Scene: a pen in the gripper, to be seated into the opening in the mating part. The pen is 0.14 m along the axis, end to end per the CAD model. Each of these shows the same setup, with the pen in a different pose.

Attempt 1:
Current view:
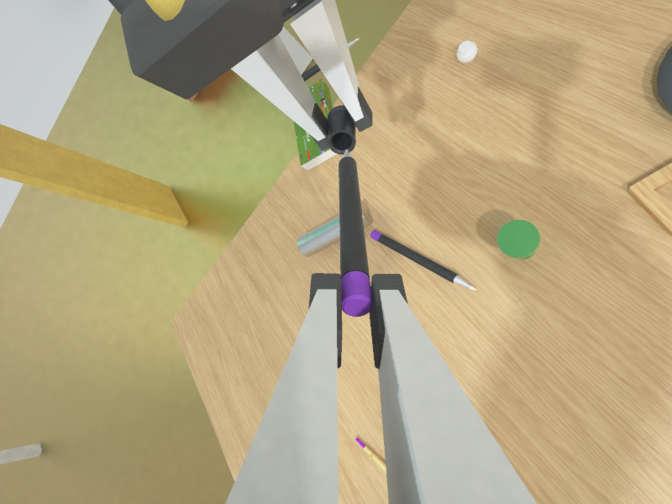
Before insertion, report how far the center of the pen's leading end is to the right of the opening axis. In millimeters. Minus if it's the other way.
+3
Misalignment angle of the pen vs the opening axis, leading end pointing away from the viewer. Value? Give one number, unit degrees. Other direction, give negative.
+14.6
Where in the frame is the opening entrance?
(341, 142)
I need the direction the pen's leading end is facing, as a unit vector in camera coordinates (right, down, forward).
[0.00, -0.61, 0.79]

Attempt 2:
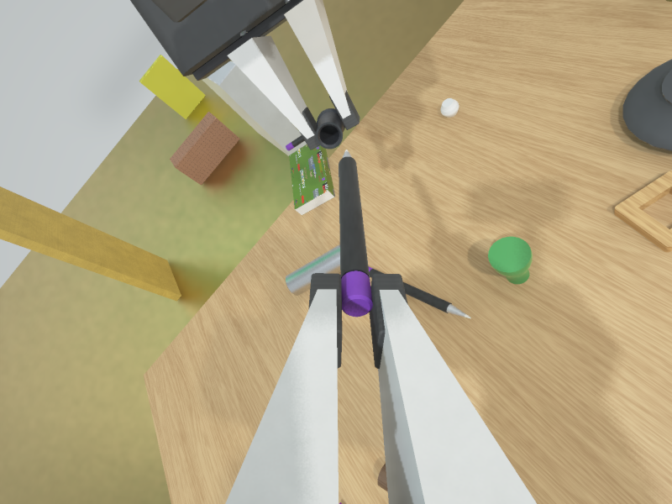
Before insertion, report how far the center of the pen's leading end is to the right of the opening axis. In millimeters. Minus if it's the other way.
+13
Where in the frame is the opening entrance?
(329, 135)
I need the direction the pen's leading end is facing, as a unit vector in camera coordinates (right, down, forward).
[0.00, -0.61, 0.79]

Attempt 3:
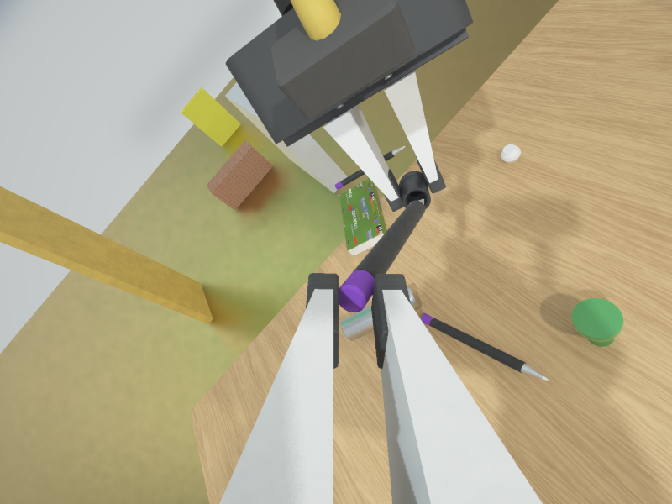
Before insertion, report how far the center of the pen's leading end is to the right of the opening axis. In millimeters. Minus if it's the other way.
+4
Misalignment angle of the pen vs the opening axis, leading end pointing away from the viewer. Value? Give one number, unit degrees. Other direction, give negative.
+15.1
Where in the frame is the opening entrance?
(416, 200)
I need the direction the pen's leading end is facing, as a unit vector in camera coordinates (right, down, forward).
[0.39, -0.37, 0.84]

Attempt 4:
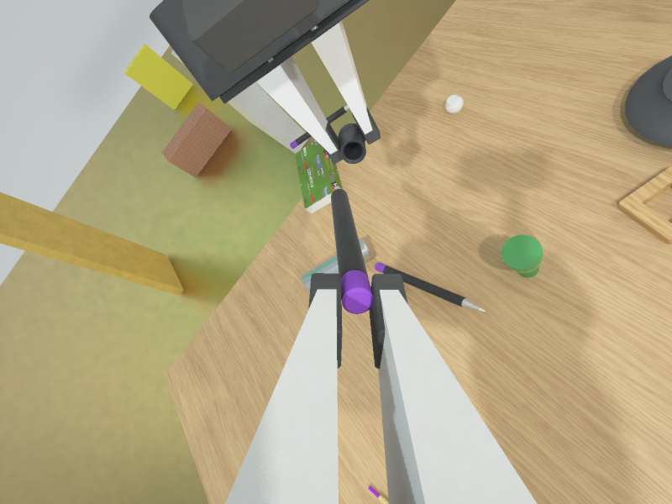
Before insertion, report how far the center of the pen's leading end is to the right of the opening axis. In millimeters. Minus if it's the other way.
-13
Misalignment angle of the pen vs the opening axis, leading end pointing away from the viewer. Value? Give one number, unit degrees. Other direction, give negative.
+13.7
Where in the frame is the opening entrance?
(353, 152)
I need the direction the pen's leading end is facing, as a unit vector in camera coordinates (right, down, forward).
[-0.05, -0.45, 0.89]

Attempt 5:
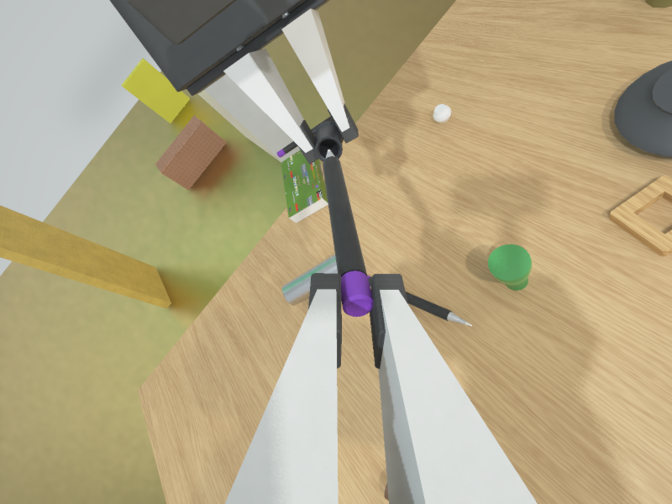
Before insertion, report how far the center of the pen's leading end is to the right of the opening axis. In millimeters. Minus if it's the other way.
0
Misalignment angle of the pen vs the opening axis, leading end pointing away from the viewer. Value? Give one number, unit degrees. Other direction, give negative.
-0.1
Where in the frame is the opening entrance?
(328, 149)
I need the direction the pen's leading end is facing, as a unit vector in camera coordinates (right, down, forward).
[-0.09, -0.61, 0.78]

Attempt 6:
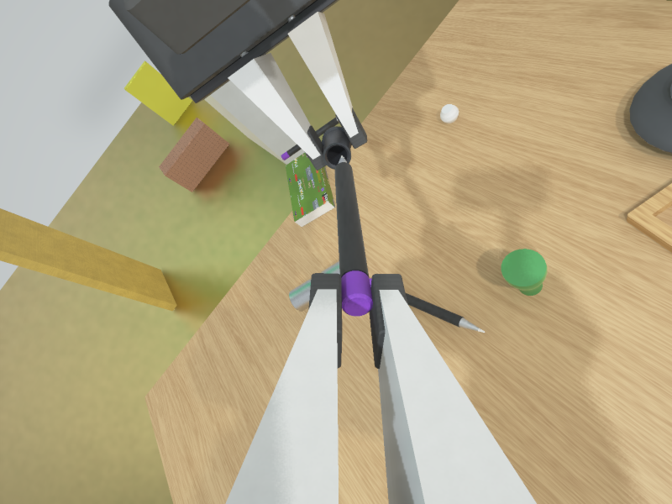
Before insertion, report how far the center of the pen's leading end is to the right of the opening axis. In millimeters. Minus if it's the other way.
+3
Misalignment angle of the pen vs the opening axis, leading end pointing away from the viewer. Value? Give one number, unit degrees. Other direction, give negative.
+1.9
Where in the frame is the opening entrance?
(337, 156)
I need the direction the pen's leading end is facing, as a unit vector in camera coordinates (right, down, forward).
[-0.02, -0.59, 0.81]

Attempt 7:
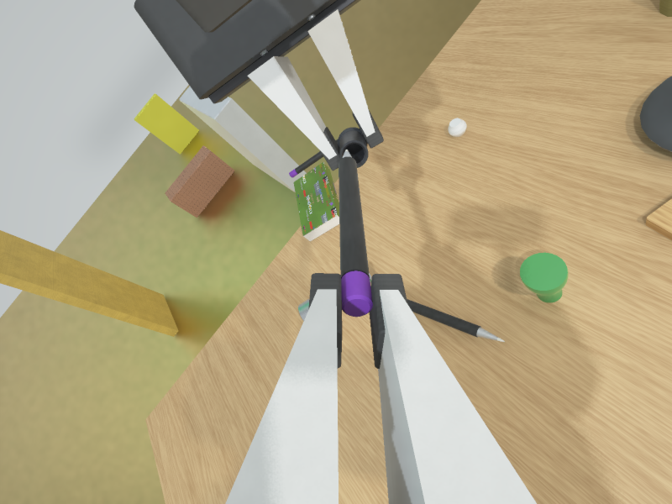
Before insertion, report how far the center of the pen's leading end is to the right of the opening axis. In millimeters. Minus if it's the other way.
-5
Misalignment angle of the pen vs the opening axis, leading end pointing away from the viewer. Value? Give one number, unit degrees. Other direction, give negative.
-4.4
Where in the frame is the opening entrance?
(354, 154)
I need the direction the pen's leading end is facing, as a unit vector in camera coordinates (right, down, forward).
[0.00, -0.61, 0.79]

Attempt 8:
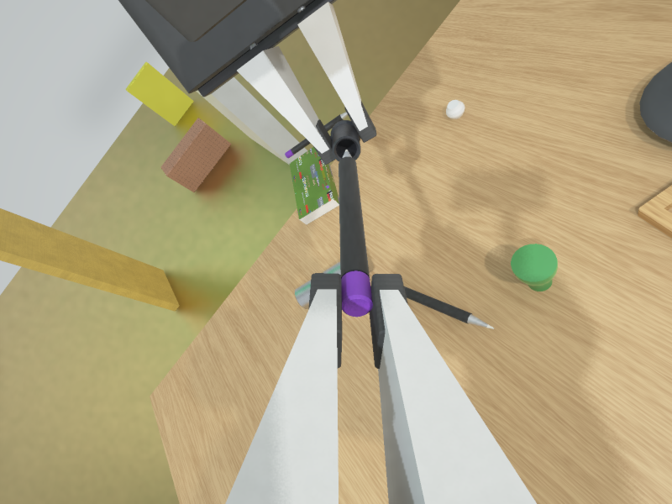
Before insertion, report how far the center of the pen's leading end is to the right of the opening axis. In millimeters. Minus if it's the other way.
0
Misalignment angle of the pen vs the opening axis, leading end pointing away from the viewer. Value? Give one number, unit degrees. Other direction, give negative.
0.0
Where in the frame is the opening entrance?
(346, 150)
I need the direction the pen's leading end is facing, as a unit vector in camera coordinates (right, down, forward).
[0.00, -0.61, 0.79]
